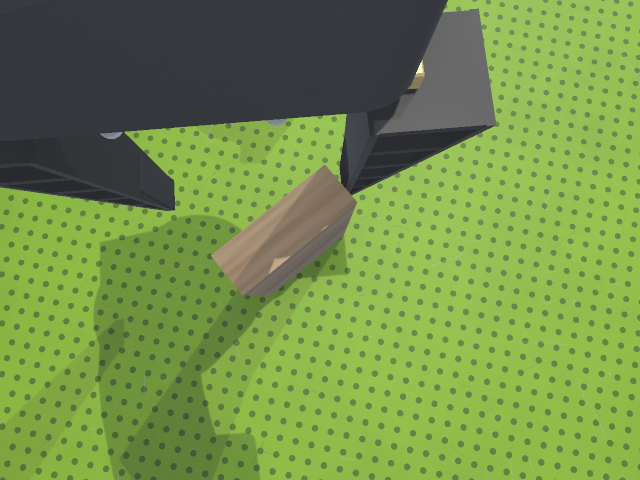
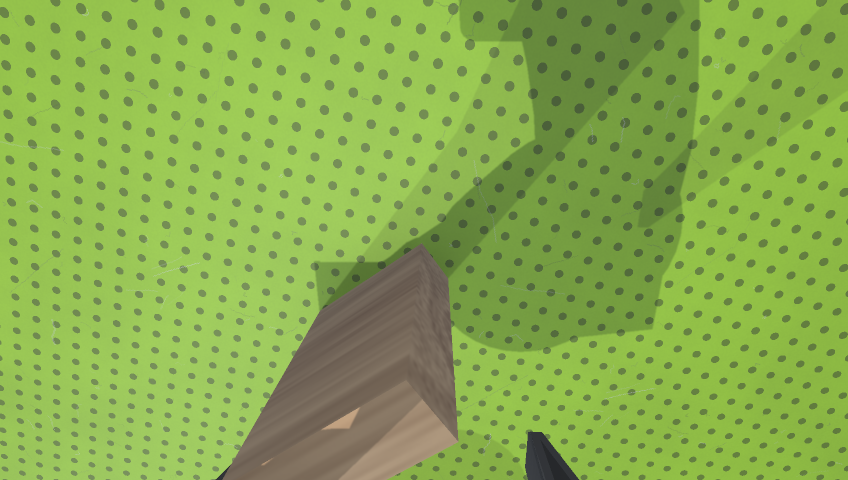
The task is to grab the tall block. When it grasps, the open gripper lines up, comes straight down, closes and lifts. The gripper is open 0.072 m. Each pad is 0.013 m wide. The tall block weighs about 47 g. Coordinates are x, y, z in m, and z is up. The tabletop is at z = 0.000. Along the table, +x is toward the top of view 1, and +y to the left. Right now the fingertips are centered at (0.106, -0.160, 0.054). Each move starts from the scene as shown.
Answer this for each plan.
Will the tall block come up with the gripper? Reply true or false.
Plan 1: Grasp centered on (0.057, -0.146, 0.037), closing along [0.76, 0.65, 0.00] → false
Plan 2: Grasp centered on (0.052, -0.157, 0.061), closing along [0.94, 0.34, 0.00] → false
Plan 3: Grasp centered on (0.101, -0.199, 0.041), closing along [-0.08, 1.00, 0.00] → false
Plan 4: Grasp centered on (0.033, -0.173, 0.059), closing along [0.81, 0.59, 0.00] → false
